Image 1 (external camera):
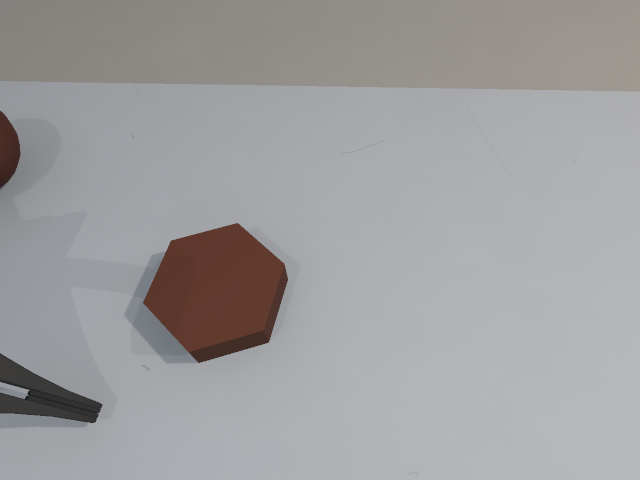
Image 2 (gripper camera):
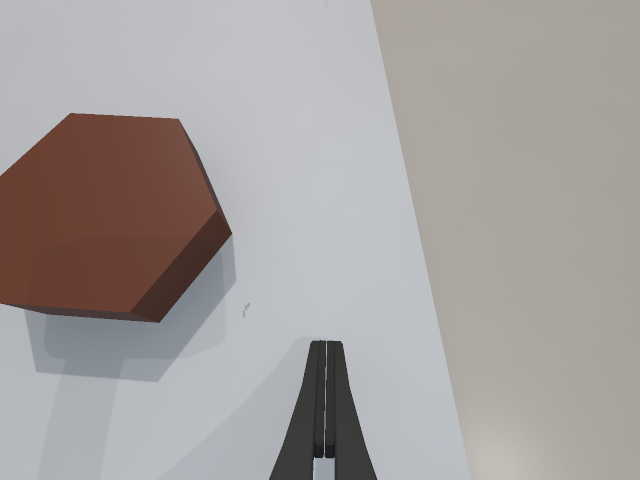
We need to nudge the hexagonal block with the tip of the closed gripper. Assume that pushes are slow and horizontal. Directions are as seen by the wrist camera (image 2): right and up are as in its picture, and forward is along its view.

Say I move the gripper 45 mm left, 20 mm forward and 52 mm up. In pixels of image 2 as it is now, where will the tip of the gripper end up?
[188, 170]

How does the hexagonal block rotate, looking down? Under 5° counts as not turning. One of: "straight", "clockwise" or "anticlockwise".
anticlockwise
